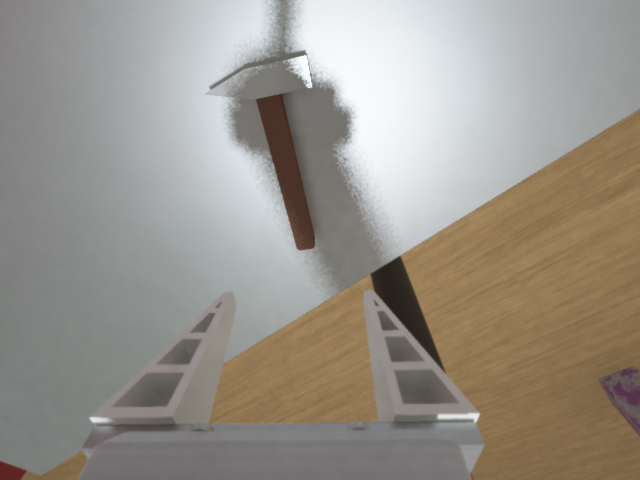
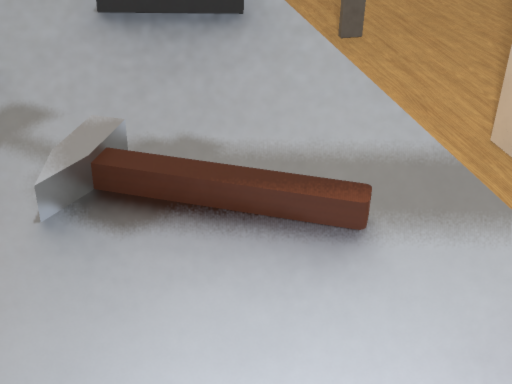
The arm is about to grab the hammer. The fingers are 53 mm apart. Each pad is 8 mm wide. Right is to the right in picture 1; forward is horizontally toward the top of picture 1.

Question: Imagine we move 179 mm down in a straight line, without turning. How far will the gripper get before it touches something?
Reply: About 170 mm
